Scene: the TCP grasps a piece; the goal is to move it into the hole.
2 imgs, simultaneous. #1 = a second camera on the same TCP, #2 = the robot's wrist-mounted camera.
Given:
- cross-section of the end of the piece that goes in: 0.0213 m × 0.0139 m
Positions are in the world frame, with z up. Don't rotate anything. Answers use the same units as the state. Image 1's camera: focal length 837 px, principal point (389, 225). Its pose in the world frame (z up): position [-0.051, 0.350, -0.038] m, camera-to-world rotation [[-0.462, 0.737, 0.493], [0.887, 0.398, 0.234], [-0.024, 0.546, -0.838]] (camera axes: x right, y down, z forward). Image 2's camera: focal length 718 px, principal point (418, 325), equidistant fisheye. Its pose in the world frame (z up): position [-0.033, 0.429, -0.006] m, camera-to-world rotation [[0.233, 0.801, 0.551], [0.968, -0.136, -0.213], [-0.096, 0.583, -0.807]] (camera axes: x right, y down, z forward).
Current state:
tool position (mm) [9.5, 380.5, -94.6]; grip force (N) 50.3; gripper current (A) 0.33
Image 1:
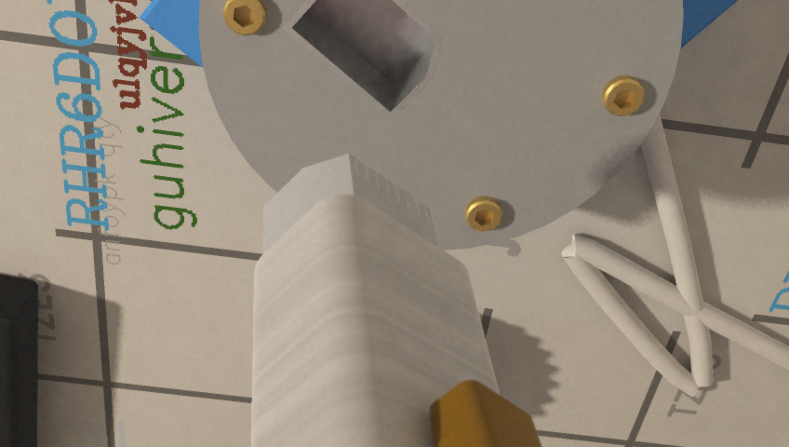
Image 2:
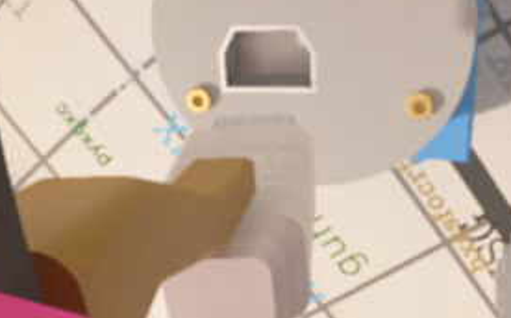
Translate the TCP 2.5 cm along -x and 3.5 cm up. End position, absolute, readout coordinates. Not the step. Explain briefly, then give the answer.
Now at [9.5, 380.5, -94.6]
Move by [-25.0, 0.0, 35.0]
x: 9.5 - 25.0 = -15.5
y: 380.5 + 0.0 = 380.5
z: -94.6 + 35.0 = -59.6
Final answer: [-15.5, 380.5, -59.6]
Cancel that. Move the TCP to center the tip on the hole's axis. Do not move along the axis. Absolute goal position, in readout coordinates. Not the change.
[-1.3, 375.8, -94.6]
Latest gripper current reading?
0.33 A
